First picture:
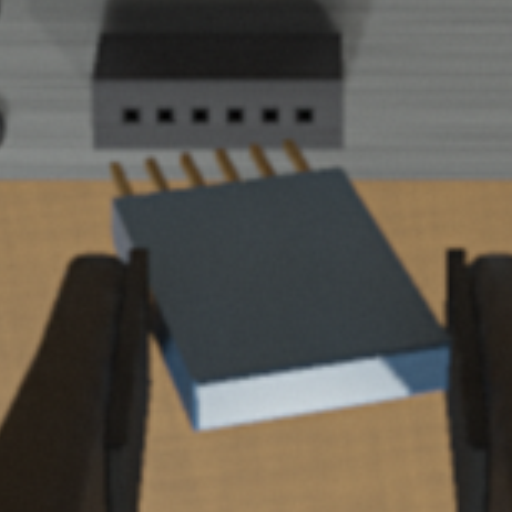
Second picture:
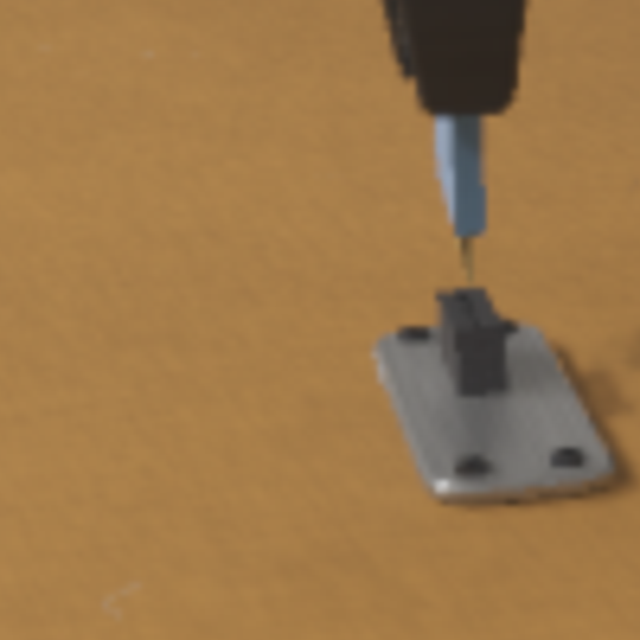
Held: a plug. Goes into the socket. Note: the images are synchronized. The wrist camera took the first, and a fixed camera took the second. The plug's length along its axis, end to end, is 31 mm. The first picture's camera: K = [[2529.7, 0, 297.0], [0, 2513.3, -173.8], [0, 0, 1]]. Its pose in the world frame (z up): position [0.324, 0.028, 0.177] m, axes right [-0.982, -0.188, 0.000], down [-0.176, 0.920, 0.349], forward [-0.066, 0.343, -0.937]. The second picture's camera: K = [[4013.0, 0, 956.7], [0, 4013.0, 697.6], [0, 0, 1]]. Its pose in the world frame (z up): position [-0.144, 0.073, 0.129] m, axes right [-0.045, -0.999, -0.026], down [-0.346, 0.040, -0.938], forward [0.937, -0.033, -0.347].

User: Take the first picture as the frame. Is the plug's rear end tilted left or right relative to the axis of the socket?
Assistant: right
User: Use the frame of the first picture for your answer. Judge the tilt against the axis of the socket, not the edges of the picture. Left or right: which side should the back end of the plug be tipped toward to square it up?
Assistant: Left
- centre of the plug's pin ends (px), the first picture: (201, 155)
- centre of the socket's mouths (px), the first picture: (217, 115)
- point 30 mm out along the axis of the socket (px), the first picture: (203, 334)
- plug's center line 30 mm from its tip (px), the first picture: (321, 381)
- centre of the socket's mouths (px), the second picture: (469, 307)
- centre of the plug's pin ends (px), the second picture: (464, 256)
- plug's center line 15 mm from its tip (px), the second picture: (459, 142)
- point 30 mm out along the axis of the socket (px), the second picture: (451, 53)
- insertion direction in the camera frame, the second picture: [0.03, 0.94, 0.35]
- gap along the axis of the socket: 5.9 mm
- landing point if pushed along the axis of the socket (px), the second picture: (467, 306)
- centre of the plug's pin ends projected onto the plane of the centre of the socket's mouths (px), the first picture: (204, 117)
